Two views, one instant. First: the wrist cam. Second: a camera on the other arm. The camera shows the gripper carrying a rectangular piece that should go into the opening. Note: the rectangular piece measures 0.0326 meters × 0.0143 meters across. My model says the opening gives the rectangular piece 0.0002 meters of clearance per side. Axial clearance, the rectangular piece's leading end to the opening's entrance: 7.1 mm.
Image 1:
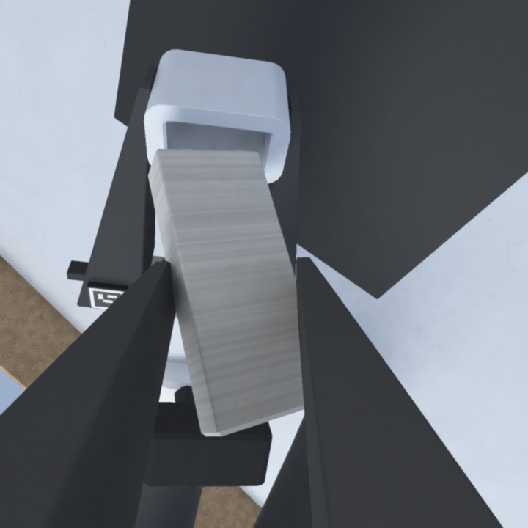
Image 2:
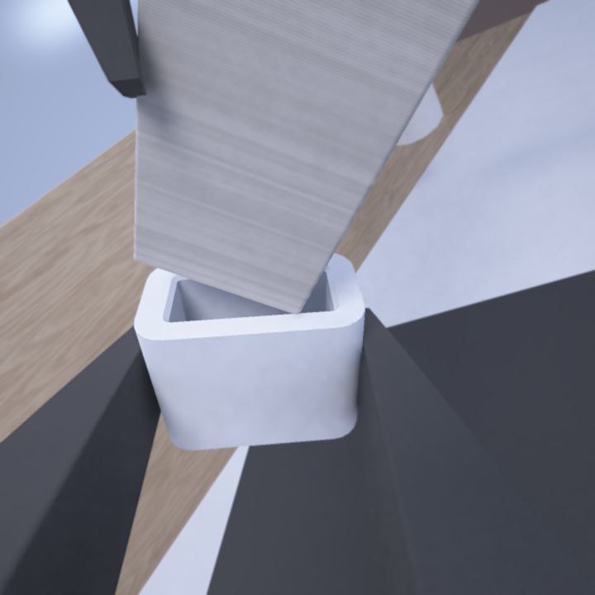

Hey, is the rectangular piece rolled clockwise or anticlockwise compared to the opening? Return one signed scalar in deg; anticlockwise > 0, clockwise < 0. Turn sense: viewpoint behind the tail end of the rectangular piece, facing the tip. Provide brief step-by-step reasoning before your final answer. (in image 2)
Across its tip, its midline runs from (151, 238) to (299, 288)
Matched to the opening, that would run from (147, 251) to (300, 275)
So it's rolled about 13° clockwise
So: -13

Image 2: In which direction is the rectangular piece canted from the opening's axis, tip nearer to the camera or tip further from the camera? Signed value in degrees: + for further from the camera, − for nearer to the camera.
21

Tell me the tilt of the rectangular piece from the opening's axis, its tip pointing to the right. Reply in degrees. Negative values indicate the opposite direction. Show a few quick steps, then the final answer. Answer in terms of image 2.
Tip at (227, 263)
30 mm back along its center line: (261, 144)
If it were straight, that would be at (204, 107)
The difference has a component of 50.5 px to the right
At about 6.54 px/mm, that's 50.5 / 6.54 = 7.7 mm
Its tail end leans asin(7.7 / 30) = 15° that way, so its tip points to the left
So: -15

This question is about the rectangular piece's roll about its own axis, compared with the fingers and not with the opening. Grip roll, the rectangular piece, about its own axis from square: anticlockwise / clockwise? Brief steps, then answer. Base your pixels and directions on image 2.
Across its tip, its midline runs from (151, 238) to (299, 288)
Square in the fingers, that would run from (146, 267) to (298, 261)
So it's rolled about 27° clockwise
So: clockwise
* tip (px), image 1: (203, 160)
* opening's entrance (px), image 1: (218, 148)
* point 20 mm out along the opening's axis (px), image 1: (214, 190)
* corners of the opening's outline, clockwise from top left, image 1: (165, 122), (271, 135), (265, 171), (167, 161)
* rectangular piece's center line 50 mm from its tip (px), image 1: (241, 314)
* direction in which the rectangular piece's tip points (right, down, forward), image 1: [-0.26, -0.93, 0.27]
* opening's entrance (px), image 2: (251, 291)
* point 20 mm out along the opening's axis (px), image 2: (242, 203)
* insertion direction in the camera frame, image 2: [0.03, 0.79, 0.61]
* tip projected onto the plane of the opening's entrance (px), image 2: (231, 292)
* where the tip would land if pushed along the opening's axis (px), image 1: (205, 147)
